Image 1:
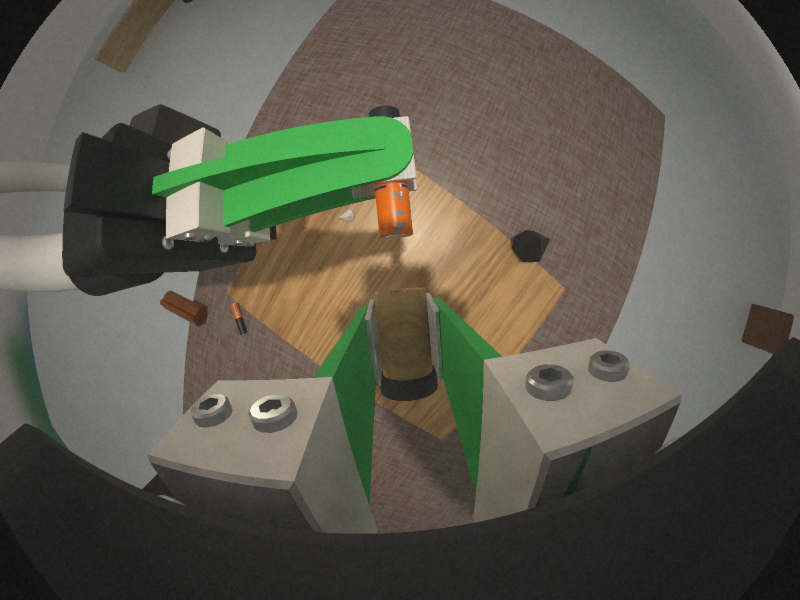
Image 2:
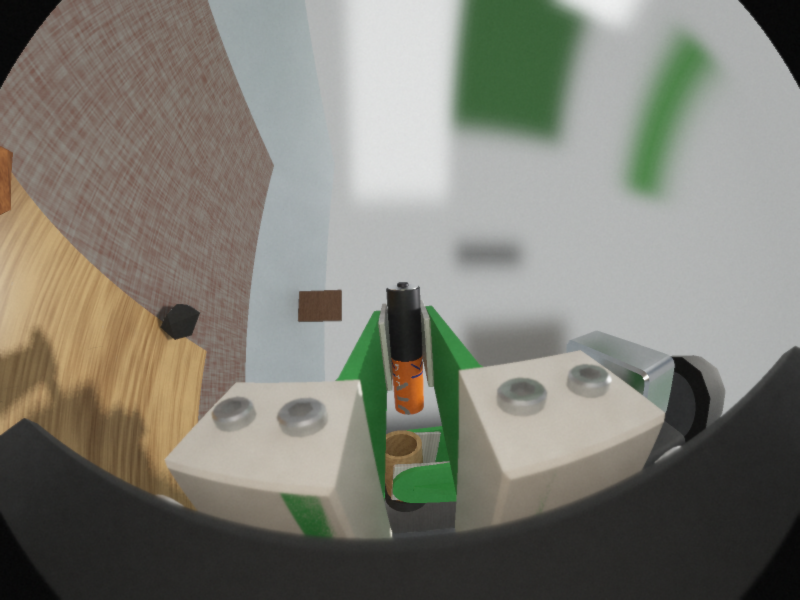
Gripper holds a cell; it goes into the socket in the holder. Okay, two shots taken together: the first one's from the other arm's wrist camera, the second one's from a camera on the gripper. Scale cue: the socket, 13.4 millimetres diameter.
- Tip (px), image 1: (396, 236)
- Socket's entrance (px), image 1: (399, 290)
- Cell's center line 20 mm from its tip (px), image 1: (390, 175)
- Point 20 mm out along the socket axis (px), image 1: (393, 230)
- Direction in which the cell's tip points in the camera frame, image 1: [0.10, 0.99, 0.13]
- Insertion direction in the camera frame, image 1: [0.10, 0.99, 0.09]
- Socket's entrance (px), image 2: (399, 443)
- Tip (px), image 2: (409, 407)
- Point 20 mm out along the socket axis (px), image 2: (394, 403)
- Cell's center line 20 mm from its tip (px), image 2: (406, 357)
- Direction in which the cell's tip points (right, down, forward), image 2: [0.06, 0.97, 0.22]
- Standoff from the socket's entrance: 16.9 mm
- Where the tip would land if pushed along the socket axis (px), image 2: (412, 441)
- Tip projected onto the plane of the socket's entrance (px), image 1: (401, 291)
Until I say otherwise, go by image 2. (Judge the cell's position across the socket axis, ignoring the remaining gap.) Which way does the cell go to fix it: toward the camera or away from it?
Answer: Toward the camera, 0.8 mm.
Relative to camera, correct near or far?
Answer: Near
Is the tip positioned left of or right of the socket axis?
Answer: Right
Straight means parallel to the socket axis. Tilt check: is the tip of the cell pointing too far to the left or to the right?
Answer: left
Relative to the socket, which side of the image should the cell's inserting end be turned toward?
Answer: Right
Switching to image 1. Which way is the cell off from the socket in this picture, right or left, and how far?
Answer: Right, 0.6 mm
